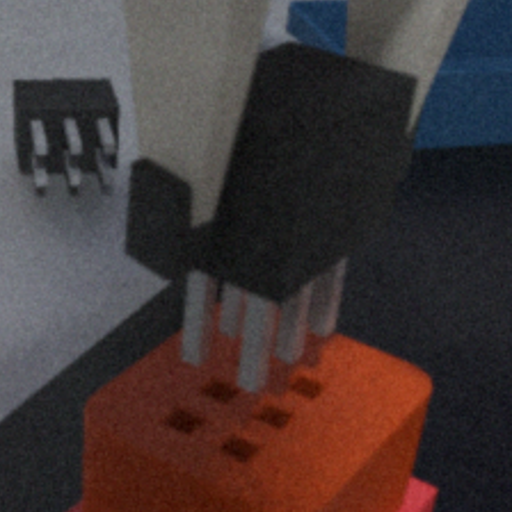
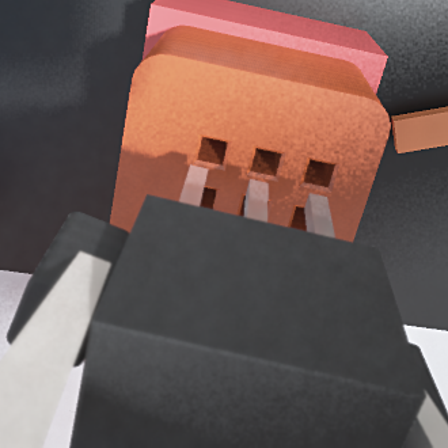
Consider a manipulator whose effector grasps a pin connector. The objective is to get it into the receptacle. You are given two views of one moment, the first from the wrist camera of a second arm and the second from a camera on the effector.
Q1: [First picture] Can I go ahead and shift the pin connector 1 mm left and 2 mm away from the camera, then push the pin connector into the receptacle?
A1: Not yet. That move goes the wrong way. Move the pin connector 1 mm left and 2 mm toward the camera. Then guide it straight in.
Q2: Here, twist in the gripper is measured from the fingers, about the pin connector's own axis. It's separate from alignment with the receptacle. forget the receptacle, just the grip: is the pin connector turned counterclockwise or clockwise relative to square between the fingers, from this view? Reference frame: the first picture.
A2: counterclockwise
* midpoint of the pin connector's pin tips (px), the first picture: (259, 343)
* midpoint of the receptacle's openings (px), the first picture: (247, 401)
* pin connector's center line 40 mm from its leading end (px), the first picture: (287, 140)
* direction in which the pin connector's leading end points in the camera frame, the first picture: [-0.06, 0.83, 0.56]
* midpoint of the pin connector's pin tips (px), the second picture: (249, 214)
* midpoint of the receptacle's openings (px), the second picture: (259, 187)
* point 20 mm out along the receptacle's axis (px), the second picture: (259, 239)
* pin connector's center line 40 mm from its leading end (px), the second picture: (238, 376)
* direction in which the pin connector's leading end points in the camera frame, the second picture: [0.05, -0.33, 0.94]
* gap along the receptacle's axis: 12 mm
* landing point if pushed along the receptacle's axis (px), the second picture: (250, 185)
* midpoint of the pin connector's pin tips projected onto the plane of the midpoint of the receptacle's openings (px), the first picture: (252, 396)
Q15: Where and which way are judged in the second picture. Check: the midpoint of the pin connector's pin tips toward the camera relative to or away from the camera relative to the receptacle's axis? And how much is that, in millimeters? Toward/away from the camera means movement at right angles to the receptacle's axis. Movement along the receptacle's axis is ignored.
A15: 0 mm
